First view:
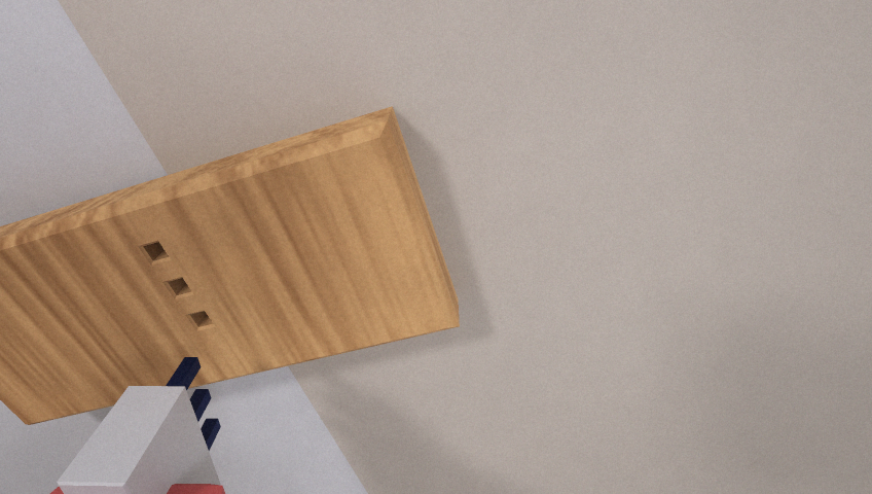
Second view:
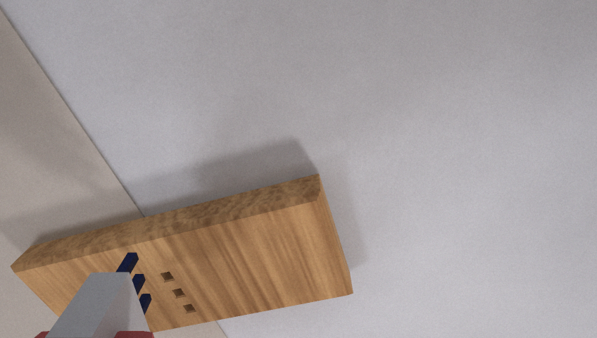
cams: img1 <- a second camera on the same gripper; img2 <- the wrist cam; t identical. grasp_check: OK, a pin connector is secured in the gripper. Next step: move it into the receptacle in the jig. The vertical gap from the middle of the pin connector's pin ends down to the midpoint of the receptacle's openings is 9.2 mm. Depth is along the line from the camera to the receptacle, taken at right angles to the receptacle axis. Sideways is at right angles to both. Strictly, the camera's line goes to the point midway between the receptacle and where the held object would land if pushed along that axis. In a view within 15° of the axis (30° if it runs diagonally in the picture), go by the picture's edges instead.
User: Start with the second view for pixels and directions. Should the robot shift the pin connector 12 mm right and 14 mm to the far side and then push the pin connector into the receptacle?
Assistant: Not yet. Twist the pin connector 16° counterclockwise, as seen from its rear end. Then make that move, and push it straight in.
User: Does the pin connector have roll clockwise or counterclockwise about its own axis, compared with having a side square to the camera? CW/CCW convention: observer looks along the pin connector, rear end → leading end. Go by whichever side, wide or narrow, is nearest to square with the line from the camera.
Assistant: Counterclockwise
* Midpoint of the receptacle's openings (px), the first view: (178,288)
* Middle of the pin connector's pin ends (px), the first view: (203,393)
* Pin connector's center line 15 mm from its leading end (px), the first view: (163,464)
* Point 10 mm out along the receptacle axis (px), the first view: (151,321)
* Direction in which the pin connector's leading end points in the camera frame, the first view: [0.02, -0.50, 0.86]
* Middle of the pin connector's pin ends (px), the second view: (140,277)
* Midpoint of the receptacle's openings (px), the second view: (177,293)
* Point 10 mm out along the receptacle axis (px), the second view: (167,320)
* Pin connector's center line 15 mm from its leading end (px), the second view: (114,325)
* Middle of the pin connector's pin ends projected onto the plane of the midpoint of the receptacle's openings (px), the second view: (153,253)
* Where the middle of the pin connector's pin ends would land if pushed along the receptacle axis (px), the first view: (222,359)
